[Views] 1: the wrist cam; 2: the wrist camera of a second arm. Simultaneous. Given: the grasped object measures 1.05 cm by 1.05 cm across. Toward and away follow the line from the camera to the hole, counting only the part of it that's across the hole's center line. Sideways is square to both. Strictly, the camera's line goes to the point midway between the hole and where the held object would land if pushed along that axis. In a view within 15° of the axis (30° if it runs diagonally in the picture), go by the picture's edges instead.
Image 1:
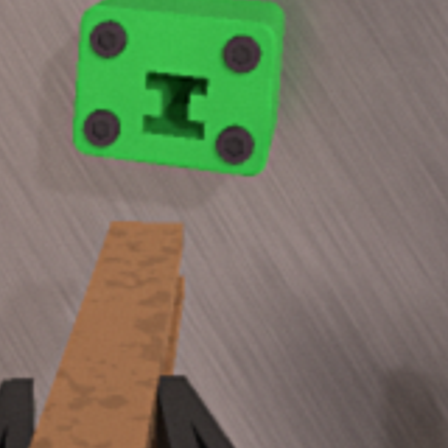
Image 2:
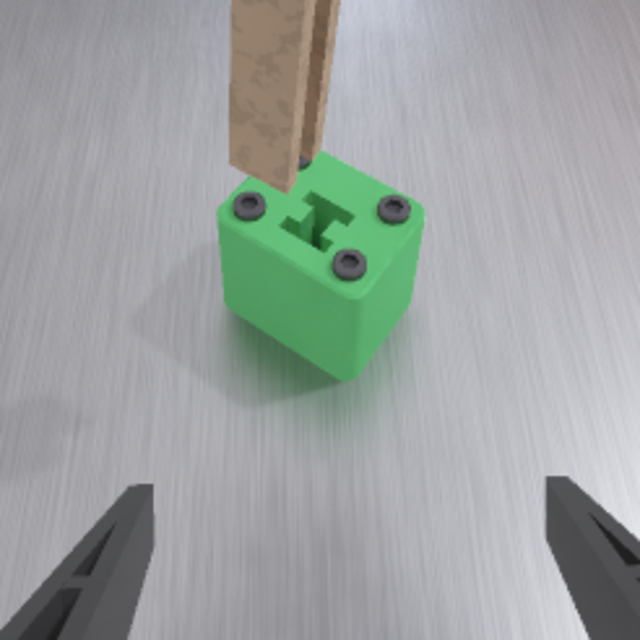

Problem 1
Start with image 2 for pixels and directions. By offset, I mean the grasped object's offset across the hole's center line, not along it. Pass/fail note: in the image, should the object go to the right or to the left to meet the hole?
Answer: To the right

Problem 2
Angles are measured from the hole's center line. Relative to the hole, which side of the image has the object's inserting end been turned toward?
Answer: Left

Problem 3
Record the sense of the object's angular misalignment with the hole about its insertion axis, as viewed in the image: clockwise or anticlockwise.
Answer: anticlockwise

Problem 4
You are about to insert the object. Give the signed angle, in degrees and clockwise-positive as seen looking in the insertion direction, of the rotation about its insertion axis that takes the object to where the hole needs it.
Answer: +5°

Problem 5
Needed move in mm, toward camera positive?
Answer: -14 mm

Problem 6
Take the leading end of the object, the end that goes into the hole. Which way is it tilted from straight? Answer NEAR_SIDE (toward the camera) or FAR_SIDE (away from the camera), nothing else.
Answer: FAR_SIDE

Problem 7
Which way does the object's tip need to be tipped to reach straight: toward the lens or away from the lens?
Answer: Toward the lens, by 3°.

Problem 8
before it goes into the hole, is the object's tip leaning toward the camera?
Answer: no
